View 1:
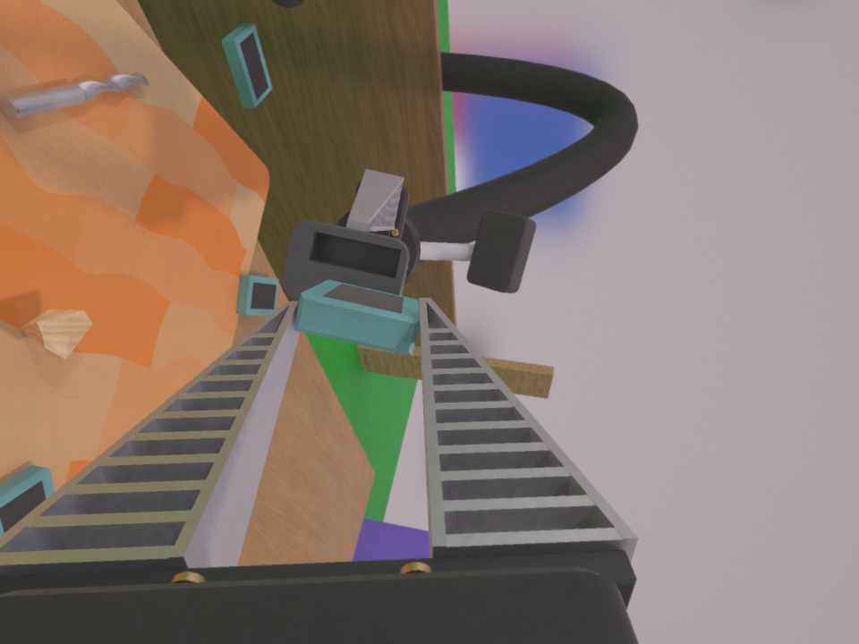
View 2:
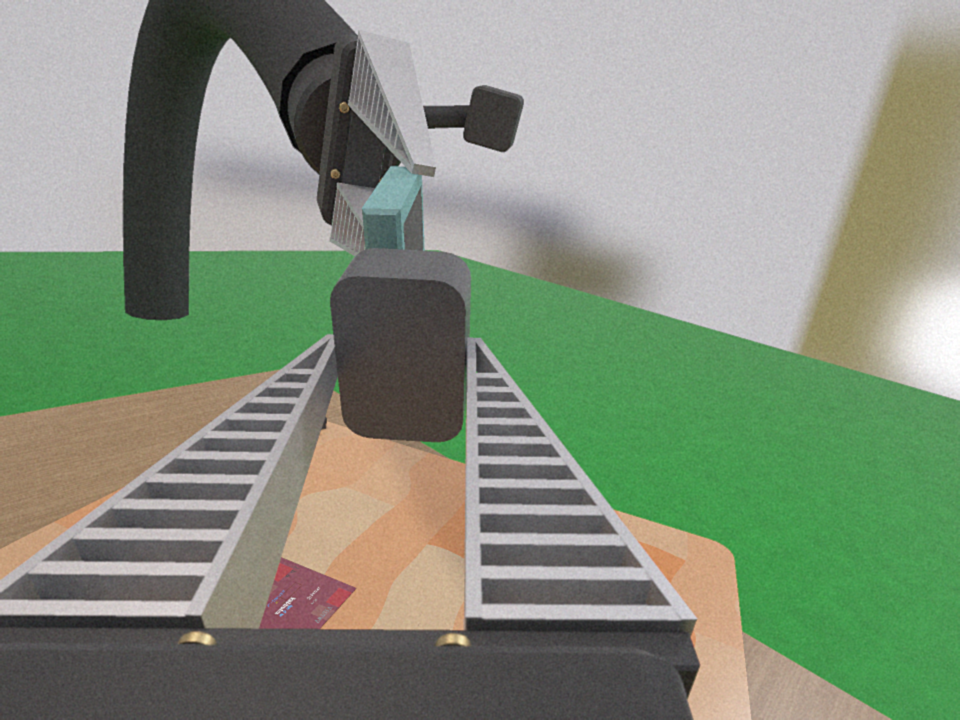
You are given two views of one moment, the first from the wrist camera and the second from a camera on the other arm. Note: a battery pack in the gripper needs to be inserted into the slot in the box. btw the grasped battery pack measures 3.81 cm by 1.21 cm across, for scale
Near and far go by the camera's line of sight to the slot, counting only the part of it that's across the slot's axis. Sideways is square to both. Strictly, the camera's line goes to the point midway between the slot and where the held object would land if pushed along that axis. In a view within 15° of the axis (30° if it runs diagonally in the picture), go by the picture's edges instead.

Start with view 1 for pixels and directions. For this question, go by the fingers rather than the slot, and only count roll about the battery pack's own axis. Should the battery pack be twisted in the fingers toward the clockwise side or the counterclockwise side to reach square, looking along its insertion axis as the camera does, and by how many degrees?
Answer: the counterclockwise side, 14 degrees
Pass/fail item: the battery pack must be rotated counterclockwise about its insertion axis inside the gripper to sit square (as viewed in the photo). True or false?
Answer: True
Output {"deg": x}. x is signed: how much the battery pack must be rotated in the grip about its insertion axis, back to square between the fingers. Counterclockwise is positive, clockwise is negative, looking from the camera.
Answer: {"deg": 14}
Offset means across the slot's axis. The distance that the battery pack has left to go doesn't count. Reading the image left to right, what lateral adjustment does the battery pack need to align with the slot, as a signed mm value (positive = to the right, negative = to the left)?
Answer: -7.7 mm
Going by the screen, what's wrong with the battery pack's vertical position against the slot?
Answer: It's low
